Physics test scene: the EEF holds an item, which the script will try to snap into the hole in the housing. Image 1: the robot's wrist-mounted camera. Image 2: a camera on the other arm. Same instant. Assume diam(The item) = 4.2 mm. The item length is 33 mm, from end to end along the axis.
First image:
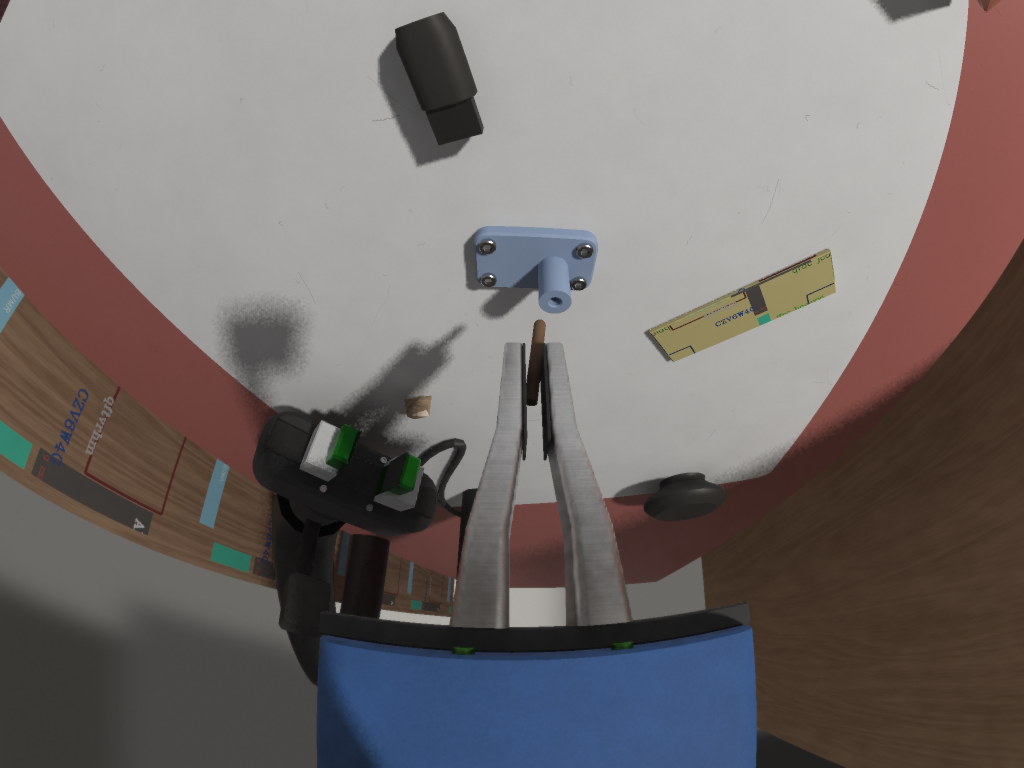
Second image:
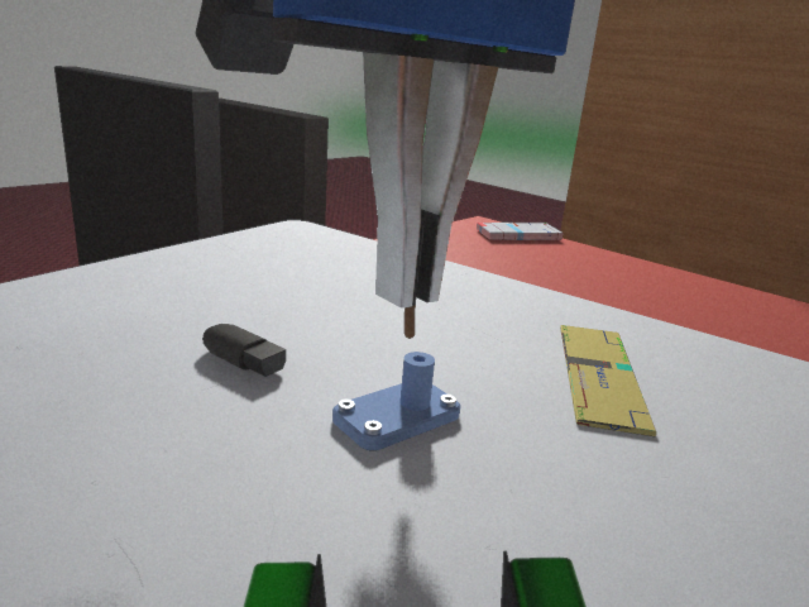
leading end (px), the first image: (540, 321)
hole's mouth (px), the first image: (555, 302)
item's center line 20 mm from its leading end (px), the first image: (534, 367)
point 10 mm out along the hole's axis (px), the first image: (556, 322)
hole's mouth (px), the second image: (419, 358)
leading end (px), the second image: (409, 337)
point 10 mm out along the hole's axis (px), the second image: (421, 335)
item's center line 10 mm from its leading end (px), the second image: (409, 314)
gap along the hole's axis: 10 mm
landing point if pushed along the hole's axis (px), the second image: (407, 361)
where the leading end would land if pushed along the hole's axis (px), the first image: (539, 300)
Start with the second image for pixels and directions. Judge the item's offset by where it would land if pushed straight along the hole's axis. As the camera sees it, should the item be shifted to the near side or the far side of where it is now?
the far side
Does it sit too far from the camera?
No.
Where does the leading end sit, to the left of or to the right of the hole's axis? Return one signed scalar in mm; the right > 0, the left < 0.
-4
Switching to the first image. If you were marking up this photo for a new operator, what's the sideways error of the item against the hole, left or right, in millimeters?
Left, 6 mm
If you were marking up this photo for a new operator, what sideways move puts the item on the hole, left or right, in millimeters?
Right, 6 mm
